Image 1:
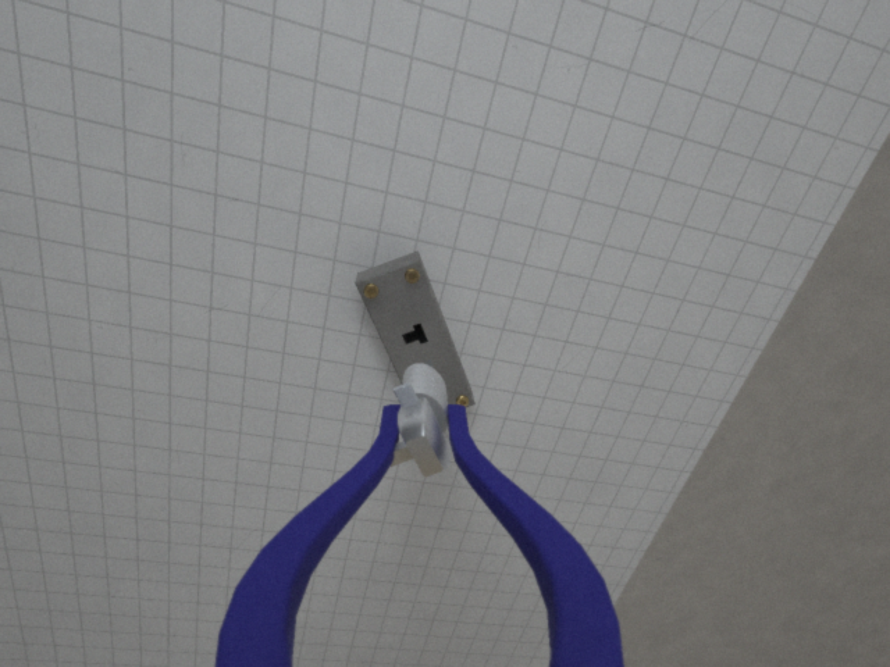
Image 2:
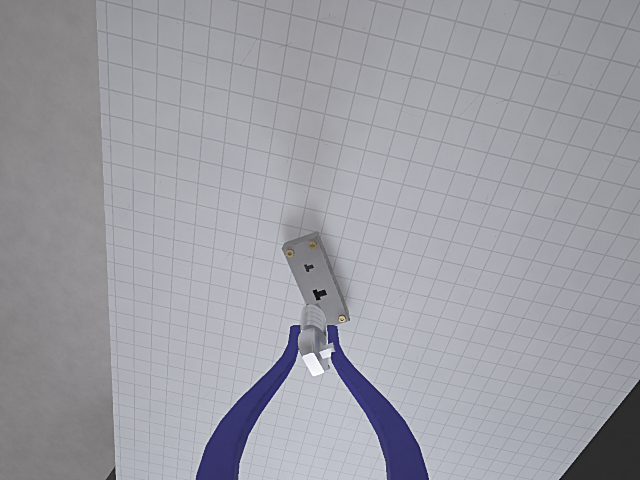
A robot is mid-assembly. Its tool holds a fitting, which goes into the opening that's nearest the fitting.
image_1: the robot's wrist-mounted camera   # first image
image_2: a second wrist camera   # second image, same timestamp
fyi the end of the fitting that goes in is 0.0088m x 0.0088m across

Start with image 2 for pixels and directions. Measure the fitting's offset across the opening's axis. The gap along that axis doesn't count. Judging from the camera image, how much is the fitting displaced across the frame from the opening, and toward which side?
4 mm toward the left
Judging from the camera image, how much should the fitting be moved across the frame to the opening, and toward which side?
4 mm toward the right
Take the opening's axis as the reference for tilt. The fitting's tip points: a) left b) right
a
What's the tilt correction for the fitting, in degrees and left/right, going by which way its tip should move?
2.9° right
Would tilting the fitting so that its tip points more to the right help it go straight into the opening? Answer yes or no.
yes
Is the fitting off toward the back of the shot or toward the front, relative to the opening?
Toward the front
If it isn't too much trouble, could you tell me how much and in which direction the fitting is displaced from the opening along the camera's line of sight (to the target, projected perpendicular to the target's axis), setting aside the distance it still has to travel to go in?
4 mm toward the camera
